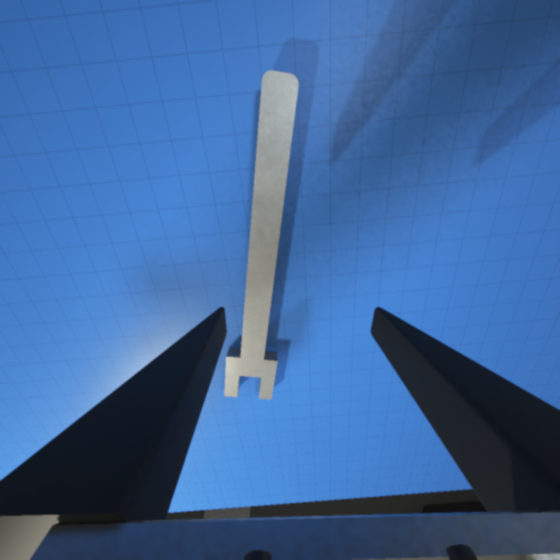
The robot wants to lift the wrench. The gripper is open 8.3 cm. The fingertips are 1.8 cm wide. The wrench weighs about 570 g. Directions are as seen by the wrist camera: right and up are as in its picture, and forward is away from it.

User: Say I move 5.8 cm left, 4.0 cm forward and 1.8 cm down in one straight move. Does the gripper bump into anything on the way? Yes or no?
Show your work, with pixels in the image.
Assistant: Path of the gripper's tip: [299, 320] to [217, 334]
Height above the table: 6.3 cm to 3.1 cm
Nothing is in the way.
Answer: No

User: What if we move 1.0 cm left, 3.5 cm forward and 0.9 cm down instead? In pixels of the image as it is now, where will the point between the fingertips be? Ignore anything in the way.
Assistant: [281, 324]

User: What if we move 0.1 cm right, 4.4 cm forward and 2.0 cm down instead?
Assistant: [296, 336]

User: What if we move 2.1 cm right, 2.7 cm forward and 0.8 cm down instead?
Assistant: [326, 324]

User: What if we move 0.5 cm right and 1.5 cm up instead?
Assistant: [307, 292]

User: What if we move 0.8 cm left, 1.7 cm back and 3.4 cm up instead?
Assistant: [285, 256]

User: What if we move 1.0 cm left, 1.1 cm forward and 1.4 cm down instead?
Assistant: [282, 340]

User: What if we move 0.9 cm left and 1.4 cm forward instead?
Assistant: [283, 316]

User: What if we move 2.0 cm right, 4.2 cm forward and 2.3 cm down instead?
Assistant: [320, 339]
